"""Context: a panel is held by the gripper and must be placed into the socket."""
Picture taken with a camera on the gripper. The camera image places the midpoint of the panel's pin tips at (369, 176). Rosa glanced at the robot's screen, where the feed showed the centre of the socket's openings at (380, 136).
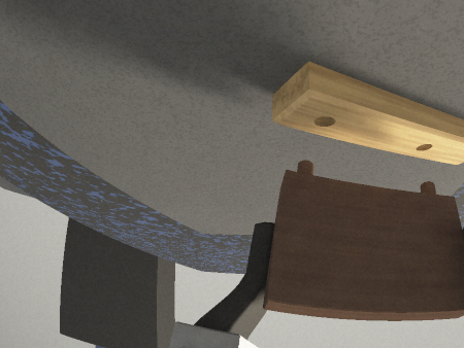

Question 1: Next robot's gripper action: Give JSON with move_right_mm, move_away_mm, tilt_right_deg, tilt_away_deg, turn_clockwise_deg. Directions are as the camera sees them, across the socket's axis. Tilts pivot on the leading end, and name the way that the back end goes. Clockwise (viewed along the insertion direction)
{"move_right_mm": 5.7, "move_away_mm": -12.6, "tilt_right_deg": 3, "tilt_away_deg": 19, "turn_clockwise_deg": 21}
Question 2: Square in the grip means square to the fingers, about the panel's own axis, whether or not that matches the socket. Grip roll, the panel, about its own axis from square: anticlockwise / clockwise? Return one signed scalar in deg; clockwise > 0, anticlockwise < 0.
17
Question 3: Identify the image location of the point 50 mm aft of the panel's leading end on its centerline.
(376, 316)
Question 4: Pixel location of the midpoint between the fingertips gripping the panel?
(372, 233)
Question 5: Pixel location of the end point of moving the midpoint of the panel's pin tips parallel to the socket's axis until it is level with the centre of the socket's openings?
(366, 153)
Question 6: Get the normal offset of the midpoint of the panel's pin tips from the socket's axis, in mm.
13.8 mm
